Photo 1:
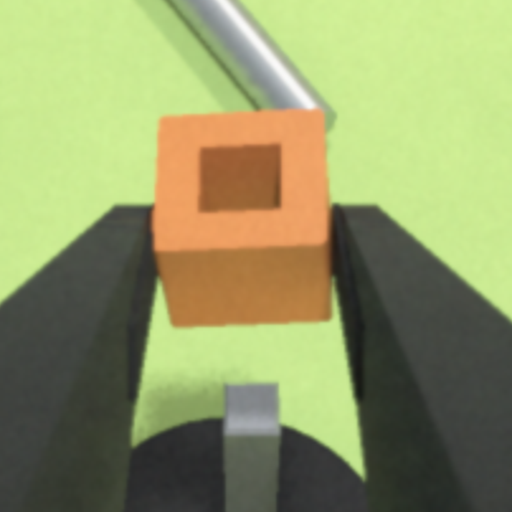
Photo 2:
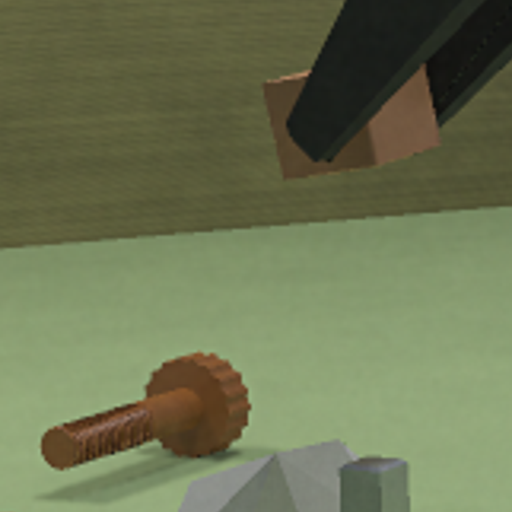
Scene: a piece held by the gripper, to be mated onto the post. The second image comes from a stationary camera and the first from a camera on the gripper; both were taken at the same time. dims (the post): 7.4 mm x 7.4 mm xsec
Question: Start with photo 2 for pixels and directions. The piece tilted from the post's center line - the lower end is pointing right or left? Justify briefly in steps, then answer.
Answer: Lower end at [363, 163]
10 mm back along its center line: [348, 97]
If it were straight, that would be at [360, 95]
The difference has a component of 12.5 px left
At about 6.9 px/mm, that's 12.5 / 6.9 = 1.8 mm
Its upper end leans asin(1.8 / 10) = 10° that way, so its lower end points right
Final answer: right
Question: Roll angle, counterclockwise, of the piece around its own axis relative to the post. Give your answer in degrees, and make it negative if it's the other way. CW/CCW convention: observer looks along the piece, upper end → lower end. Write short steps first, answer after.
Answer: Across its lower end, its midline runs from [315, 170] to [411, 156]
Matched to the post, that would run from [315, 170] to [411, 155]
So it's rolled about 0°
Final answer: 0
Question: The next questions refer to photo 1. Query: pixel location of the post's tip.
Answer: [251, 406]
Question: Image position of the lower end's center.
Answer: [251, 259]
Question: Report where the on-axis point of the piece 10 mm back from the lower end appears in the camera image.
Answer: [243, 204]
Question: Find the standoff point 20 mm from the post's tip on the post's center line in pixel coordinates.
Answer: [252, 347]
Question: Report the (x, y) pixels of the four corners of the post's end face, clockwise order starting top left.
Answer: [228, 384], [274, 384], [275, 428], [228, 428]
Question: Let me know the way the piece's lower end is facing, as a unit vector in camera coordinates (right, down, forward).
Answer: [0.09, 0.60, 0.80]
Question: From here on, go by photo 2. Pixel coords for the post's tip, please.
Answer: [373, 461]
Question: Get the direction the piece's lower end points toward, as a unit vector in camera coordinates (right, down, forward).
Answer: [0.19, 0.97, 0.15]
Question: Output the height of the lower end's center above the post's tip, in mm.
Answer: 45.1
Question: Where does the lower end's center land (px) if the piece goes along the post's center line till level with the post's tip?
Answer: [373, 461]
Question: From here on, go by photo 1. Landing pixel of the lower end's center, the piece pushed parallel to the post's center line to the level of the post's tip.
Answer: [250, 406]
